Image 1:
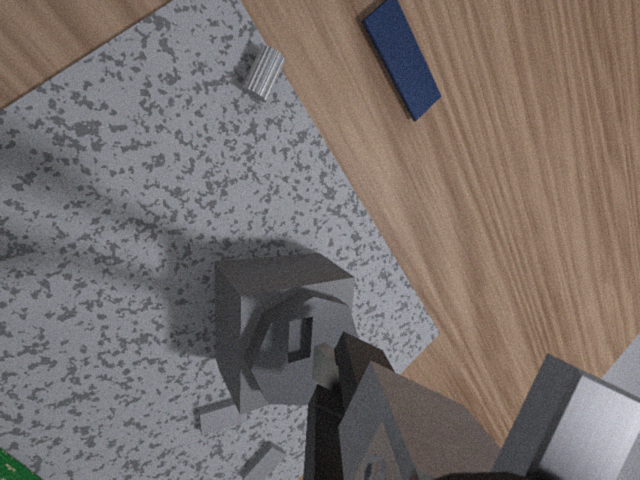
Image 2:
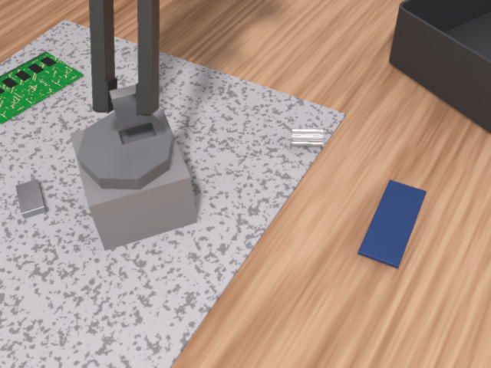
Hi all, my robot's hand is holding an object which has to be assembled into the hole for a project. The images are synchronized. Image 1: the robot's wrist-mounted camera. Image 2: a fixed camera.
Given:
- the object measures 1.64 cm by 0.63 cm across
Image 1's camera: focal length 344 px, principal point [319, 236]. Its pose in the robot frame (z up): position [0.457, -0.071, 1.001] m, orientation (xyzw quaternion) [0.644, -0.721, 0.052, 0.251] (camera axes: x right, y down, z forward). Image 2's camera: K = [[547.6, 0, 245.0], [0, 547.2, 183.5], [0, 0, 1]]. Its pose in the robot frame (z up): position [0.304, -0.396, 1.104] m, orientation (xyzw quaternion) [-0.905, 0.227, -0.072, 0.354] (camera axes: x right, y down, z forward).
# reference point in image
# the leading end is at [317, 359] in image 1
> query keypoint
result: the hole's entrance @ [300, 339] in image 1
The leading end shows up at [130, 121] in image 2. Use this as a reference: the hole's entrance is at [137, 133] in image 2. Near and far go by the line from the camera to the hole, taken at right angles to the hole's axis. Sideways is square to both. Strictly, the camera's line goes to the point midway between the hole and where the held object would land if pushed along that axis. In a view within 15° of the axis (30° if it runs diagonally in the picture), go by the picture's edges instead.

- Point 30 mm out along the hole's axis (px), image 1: [333, 374]
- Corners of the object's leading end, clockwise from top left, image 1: [313, 346], [324, 341], [321, 372], [311, 377]
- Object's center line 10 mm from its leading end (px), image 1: [332, 370]
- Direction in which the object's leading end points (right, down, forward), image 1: [-0.65, -0.23, 0.73]
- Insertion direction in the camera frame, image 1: [-0.51, -0.24, 0.83]
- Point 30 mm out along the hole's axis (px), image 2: [129, 100]
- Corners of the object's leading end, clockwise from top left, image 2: [116, 120], [141, 113], [144, 121], [118, 128]
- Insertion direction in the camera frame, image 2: [0.00, 0.61, 0.79]
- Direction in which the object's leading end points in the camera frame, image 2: [-0.06, 0.47, 0.88]
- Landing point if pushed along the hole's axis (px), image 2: [133, 136]
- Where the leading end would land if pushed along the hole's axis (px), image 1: [303, 344]
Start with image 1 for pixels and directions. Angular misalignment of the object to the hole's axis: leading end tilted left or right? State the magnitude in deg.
8 deg left
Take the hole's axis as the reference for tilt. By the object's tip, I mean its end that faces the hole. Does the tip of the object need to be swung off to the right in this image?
Yes.
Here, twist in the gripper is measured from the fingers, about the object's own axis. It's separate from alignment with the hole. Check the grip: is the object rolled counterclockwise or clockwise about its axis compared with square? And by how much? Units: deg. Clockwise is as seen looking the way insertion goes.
25 deg counterclockwise
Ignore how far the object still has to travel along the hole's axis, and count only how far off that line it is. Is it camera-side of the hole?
No.
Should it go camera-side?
Yes.
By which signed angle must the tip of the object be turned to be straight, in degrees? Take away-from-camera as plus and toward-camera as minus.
+6°
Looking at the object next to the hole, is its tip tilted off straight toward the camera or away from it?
Its tip is tilted off toward the camera.
